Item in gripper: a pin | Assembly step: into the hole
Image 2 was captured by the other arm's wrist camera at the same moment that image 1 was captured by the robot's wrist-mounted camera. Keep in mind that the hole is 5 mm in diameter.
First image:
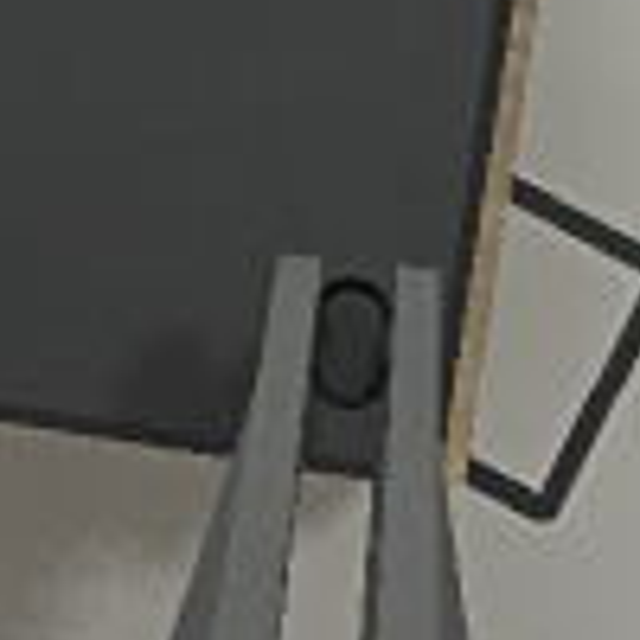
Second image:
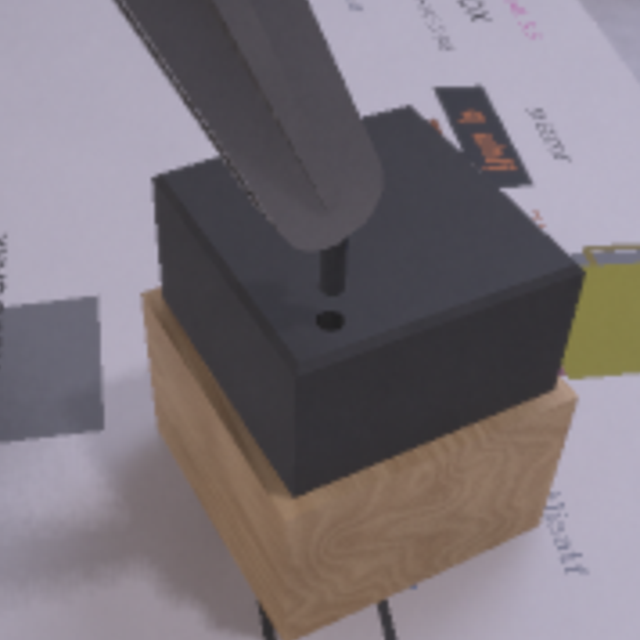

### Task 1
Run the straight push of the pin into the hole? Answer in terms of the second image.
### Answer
Yes. It's lined up and straight, so guide it straight in.
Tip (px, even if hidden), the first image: (350, 324)
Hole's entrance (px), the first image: (351, 315)
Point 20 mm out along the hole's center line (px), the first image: (350, 342)
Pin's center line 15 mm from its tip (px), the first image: (350, 345)
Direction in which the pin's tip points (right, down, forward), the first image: [-0.04, 0.15, 0.99]
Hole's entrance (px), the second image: (330, 321)
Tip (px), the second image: (332, 290)
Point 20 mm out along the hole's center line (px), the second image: (335, 225)
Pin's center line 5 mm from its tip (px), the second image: (333, 266)
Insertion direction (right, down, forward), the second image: [-0.07, 0.62, 0.78]
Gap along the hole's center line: 0.68 cm
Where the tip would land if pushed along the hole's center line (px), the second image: (330, 321)
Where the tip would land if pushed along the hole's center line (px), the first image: (351, 315)
